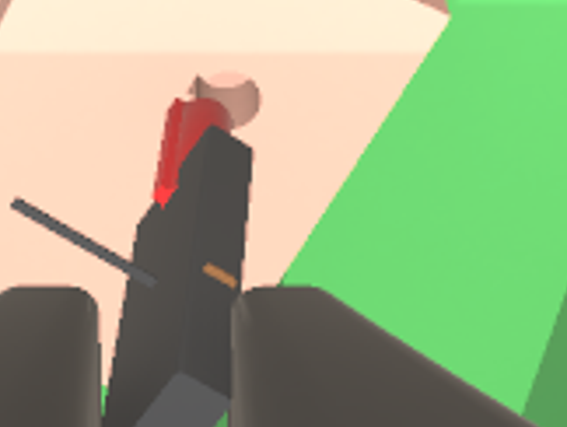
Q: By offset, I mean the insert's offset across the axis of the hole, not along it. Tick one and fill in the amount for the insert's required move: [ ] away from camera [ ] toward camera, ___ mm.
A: Toward camera, 1.0 mm

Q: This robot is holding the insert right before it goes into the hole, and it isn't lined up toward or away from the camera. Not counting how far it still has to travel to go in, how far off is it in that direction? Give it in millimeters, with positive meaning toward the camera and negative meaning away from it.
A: -1.0 mm

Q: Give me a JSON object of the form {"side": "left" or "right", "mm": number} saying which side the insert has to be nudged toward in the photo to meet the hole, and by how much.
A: {"side": "right", "mm": 1.8}

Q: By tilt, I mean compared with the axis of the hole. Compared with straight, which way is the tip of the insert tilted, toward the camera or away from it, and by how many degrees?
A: Away from the camera, 2.3°

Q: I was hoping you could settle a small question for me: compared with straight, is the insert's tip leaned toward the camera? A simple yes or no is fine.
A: No

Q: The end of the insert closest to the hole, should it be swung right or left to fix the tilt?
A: It should be swung left.
